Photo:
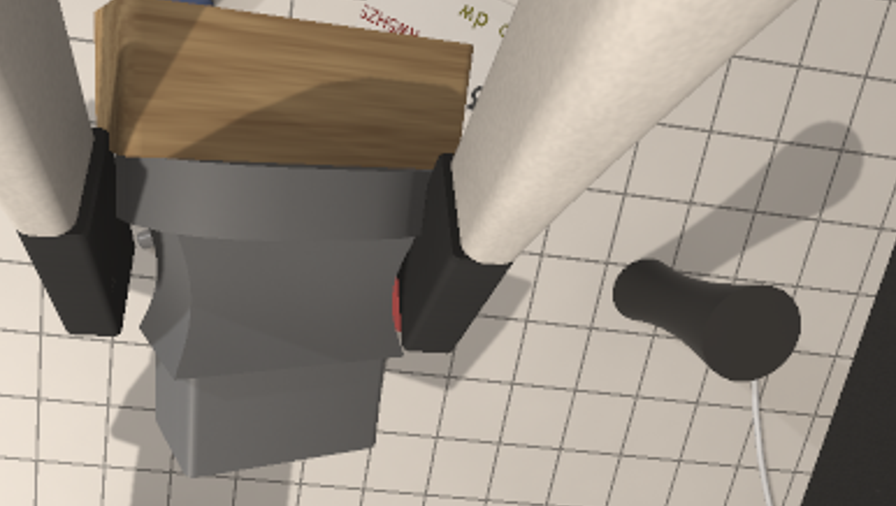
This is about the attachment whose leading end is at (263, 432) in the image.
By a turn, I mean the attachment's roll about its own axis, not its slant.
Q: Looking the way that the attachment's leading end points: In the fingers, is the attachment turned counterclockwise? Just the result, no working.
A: Yes
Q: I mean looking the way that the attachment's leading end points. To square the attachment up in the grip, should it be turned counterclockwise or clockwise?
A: Clockwise
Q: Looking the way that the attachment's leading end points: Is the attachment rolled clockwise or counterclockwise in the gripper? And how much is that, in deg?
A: Counterclockwise, 22°
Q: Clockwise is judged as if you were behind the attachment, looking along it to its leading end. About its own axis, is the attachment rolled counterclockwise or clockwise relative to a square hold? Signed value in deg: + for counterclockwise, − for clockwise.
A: 22
